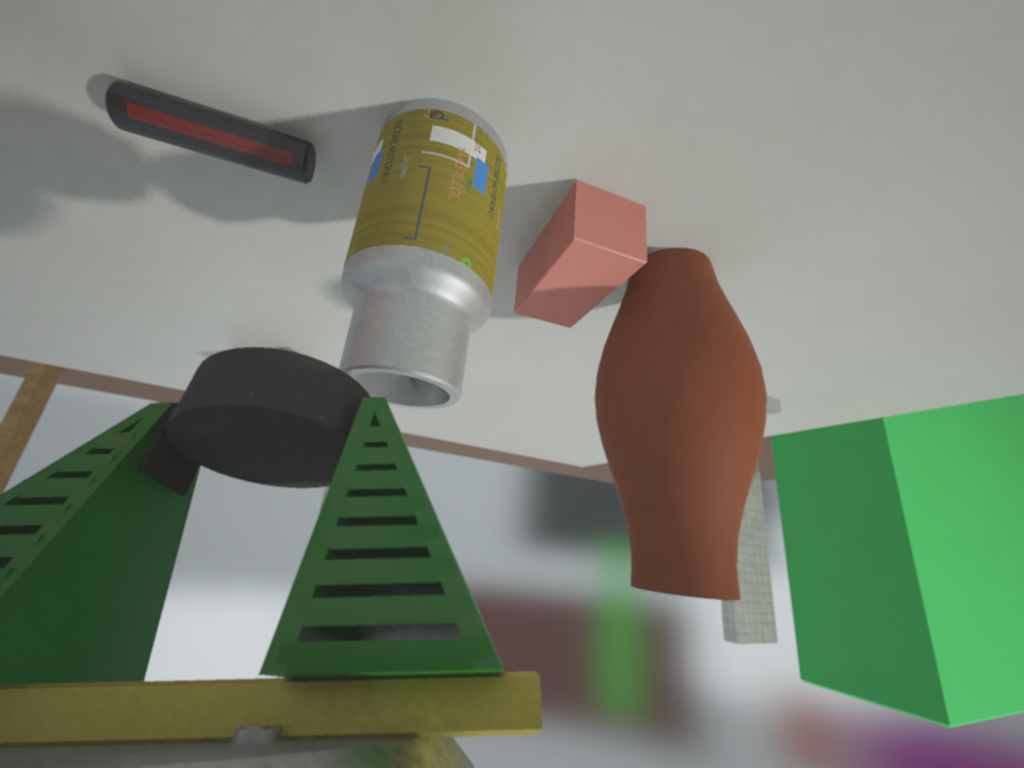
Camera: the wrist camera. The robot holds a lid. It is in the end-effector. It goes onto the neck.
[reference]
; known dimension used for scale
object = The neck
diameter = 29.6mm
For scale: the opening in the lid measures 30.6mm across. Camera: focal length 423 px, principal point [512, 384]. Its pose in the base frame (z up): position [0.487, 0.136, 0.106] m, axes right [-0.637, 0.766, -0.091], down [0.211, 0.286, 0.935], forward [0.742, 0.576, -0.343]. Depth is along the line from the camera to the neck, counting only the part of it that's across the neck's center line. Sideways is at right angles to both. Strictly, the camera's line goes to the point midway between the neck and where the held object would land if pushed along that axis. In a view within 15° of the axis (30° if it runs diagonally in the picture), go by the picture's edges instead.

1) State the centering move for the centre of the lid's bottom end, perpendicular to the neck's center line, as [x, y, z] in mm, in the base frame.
[-2.7, 22.3, 0.0]
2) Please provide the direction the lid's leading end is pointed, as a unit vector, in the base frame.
[0.28, 0.10, -0.95]
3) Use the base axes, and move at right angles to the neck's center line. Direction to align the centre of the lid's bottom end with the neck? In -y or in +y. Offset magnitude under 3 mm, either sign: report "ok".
+y
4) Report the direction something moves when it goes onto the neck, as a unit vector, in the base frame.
[0.00, 0.00, -1.00]
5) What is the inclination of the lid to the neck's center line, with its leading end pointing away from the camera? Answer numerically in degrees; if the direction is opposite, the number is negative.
17.4
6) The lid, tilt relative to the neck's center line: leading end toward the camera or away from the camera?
away
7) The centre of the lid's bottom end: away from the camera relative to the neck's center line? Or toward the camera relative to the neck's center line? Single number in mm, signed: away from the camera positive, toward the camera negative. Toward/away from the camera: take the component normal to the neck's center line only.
-4
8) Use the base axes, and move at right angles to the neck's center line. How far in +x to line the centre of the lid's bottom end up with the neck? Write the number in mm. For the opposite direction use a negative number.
-3
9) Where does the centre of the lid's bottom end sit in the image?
[291, 399]
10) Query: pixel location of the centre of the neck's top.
[400, 391]
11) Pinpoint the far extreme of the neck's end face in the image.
[391, 405]
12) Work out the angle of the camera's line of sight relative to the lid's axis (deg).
59.4°
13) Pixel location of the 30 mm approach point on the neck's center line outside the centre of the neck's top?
[375, 520]
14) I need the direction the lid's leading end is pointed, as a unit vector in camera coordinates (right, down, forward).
[-0.02, -0.80, 0.59]
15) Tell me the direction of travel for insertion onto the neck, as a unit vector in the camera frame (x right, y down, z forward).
[0.09, -0.93, 0.34]
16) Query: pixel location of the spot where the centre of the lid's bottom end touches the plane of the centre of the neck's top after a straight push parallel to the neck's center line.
[300, 365]
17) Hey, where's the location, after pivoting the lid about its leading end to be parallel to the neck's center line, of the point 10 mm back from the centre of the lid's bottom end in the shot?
[277, 446]
